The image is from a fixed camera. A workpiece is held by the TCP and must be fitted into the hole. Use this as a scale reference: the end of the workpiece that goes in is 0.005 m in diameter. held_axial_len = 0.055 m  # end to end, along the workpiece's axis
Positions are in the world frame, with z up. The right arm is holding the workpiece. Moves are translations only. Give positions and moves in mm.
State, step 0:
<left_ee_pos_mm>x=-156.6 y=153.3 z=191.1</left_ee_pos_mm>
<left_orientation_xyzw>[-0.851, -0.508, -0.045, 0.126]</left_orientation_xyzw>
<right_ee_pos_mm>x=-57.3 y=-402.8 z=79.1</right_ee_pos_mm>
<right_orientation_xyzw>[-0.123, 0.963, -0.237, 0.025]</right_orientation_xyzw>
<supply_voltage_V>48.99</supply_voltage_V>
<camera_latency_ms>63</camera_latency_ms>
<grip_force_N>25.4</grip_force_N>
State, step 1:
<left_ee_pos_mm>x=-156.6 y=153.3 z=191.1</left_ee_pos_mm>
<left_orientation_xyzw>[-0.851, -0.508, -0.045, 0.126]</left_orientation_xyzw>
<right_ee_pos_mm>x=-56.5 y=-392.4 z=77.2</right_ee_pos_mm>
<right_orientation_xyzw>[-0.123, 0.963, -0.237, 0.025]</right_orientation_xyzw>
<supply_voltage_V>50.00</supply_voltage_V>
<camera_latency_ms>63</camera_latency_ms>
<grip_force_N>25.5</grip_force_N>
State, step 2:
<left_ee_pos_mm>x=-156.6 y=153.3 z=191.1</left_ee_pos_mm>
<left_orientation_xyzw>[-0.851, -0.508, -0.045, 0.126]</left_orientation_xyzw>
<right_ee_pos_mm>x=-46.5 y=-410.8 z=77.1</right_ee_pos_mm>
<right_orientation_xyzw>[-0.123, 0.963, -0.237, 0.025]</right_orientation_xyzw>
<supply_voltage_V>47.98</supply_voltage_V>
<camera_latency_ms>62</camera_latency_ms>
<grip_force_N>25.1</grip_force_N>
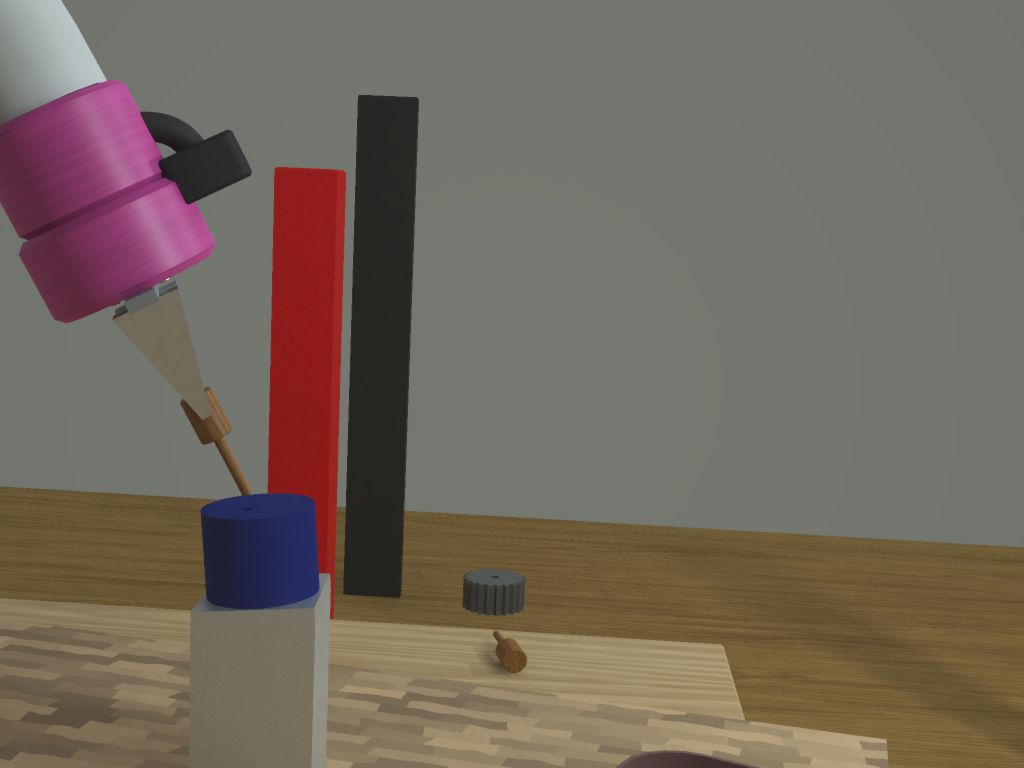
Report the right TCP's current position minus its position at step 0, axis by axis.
x=10.8 y=-8.0 z=-2.0

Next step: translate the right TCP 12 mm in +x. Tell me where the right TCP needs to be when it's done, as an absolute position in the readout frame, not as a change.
x=-34.5 y=-410.8 z=77.1
